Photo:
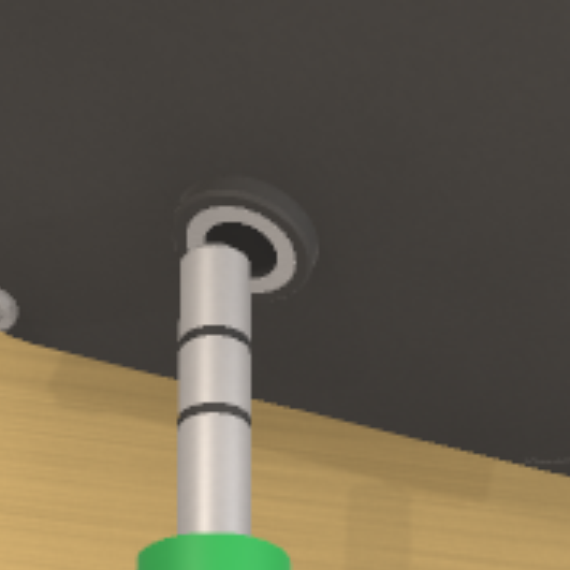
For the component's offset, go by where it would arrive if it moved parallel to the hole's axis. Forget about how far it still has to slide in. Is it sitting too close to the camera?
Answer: Yes

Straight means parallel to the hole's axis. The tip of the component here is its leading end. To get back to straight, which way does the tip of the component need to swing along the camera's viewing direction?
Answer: Away from the camera

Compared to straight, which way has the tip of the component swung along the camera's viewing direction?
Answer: Toward the camera

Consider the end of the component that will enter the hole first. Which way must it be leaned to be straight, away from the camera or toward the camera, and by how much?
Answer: Away from the camera, 4°

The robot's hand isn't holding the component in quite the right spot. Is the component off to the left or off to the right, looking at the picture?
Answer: It's off to the left.

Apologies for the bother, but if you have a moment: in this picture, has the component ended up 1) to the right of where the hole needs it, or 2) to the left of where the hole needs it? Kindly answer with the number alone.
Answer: 2

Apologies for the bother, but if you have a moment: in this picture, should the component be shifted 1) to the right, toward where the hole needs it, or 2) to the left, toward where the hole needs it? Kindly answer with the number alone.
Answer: 1

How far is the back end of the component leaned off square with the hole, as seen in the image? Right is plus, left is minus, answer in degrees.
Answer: 18°

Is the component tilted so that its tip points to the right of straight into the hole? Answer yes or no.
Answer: no
